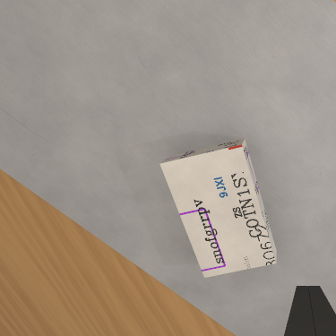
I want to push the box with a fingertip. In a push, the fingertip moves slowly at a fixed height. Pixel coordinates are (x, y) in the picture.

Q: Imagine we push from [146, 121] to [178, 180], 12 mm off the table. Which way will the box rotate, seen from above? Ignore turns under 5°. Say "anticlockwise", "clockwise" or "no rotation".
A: anticlockwise
